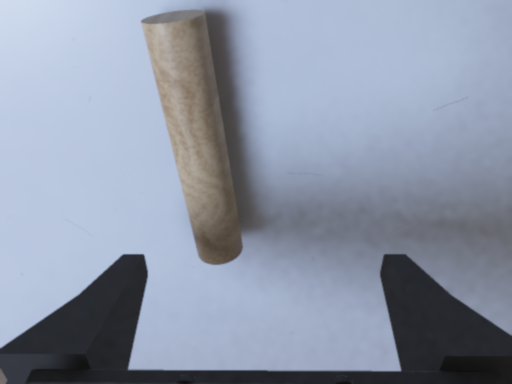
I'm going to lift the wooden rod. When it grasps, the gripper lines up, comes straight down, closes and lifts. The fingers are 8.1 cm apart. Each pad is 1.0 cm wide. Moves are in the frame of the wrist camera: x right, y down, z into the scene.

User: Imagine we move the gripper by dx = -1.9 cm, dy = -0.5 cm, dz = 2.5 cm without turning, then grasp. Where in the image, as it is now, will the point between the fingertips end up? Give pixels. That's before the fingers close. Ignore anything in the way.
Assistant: (215, 240)

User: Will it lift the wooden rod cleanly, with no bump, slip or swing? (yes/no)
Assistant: yes

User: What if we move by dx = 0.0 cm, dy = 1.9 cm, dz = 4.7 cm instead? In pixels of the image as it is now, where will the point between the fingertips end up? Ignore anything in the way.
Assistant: (261, 288)

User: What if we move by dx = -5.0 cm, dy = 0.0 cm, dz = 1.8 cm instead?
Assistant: (133, 255)

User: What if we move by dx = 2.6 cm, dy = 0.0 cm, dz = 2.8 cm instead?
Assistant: (325, 251)
